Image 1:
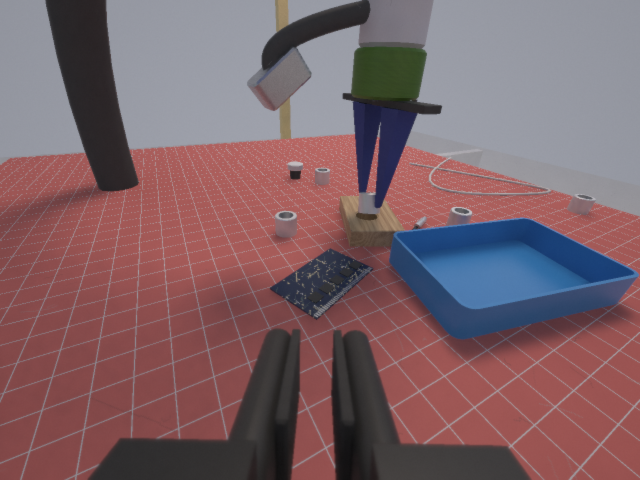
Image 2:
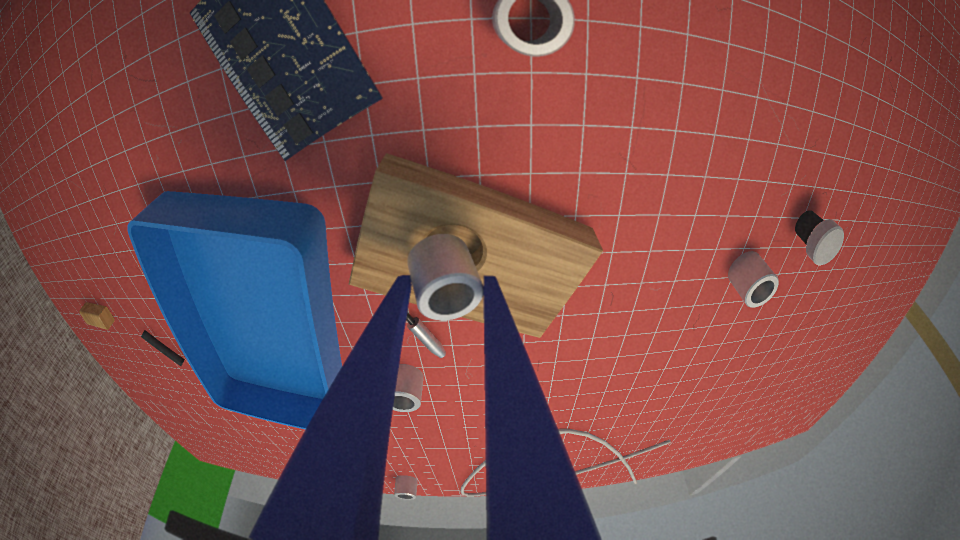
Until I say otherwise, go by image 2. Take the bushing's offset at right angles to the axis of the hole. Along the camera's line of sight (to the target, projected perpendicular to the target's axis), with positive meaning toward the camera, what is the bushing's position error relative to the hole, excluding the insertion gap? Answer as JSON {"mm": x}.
{"mm": 0.8}
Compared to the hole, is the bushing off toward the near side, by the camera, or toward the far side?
Toward the near side, 0.8 mm.
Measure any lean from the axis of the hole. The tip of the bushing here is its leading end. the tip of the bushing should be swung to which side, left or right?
right
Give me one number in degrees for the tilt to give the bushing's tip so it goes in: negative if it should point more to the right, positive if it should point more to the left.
-17°
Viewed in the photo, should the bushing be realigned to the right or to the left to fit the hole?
Right
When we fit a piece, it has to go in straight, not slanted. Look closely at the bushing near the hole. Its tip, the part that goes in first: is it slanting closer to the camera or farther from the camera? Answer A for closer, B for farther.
A
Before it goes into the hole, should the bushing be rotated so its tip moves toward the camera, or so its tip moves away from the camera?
It should be rotated so its tip moves away from the camera.
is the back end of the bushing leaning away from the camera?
yes
